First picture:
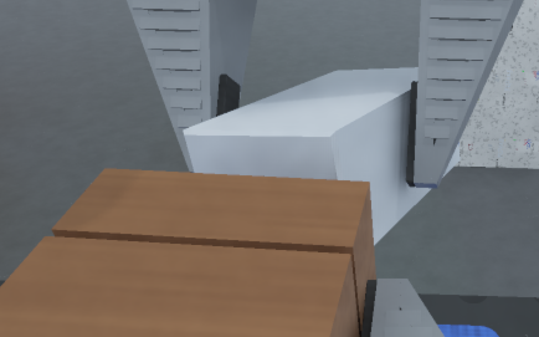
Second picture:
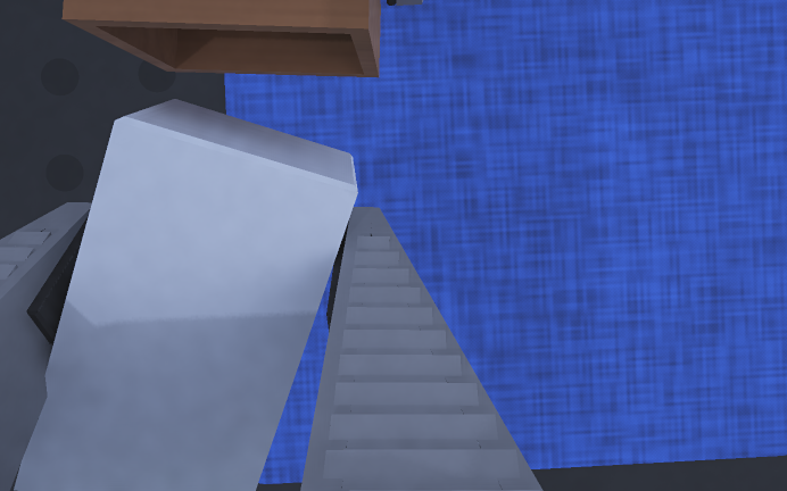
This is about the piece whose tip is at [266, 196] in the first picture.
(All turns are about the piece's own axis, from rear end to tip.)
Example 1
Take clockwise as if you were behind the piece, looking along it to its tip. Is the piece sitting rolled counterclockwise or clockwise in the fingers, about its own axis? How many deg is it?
clockwise, 8 degrees
